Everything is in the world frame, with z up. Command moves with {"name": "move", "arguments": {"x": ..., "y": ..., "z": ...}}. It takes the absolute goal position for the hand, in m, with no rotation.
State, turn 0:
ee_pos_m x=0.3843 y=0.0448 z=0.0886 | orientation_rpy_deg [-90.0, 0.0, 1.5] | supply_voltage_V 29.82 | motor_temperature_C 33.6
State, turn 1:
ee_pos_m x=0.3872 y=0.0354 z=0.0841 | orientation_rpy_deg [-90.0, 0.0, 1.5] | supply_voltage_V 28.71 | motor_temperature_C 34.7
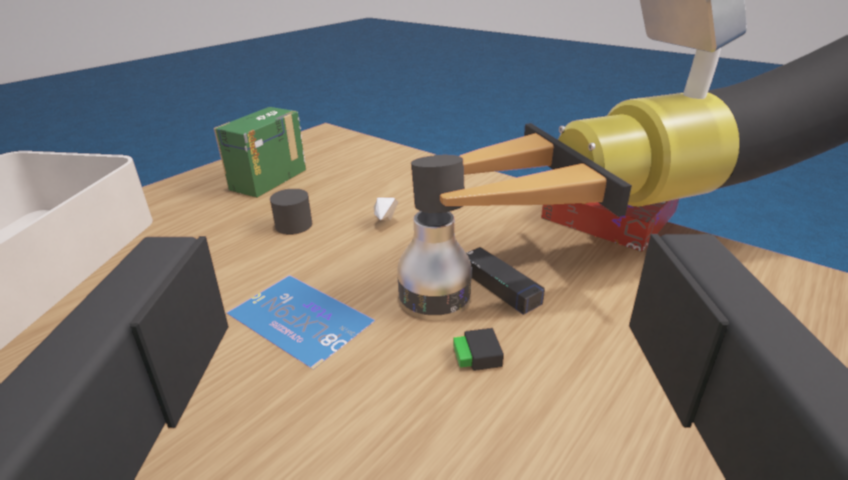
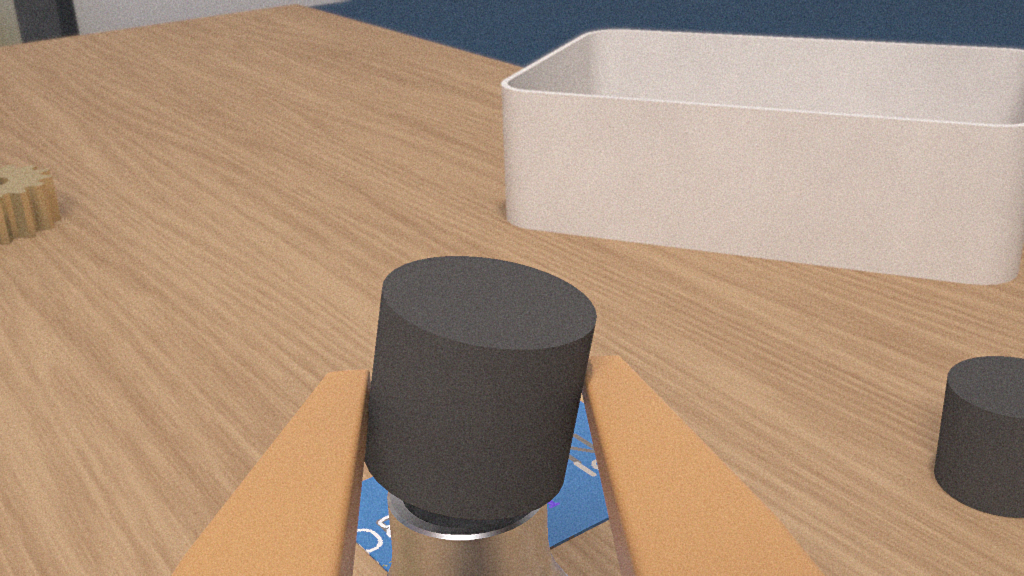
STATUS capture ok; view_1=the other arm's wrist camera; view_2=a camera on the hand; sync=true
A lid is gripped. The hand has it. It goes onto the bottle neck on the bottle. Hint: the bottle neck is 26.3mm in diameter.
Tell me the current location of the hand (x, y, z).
x=0.3872 y=0.0354 z=0.0841
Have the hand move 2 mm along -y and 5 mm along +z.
{"name": "move", "arguments": {"x": 0.3872, "y": 0.0334, "z": 0.0891}}
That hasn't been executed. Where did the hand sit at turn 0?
x=0.3843 y=0.0448 z=0.0886
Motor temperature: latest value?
34.7 C
